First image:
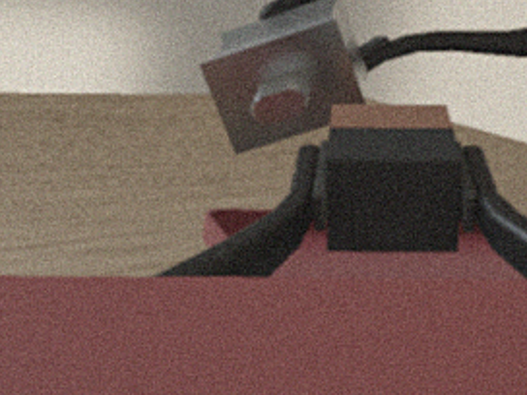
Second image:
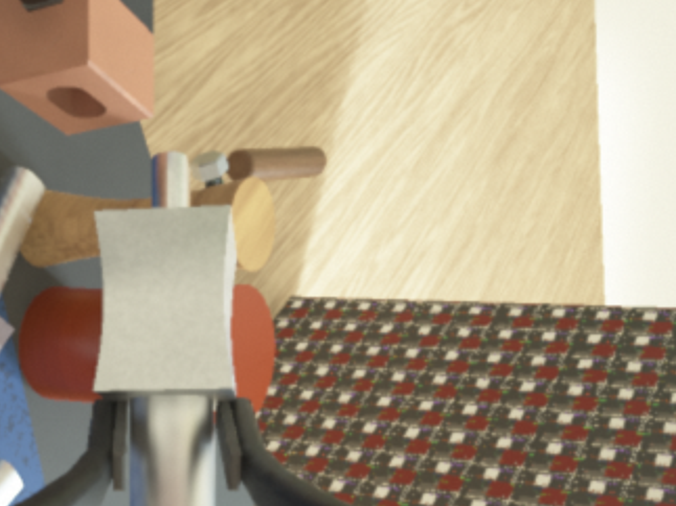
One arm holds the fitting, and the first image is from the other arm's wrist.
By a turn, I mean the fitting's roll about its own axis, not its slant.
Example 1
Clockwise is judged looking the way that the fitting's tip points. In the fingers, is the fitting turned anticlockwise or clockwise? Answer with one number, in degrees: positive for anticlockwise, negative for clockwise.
+7

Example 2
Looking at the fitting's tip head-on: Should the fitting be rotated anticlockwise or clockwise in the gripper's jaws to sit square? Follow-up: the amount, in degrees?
anticlockwise, 7°

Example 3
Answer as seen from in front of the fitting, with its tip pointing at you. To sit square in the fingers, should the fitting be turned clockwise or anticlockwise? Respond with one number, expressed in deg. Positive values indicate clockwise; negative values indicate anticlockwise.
-7
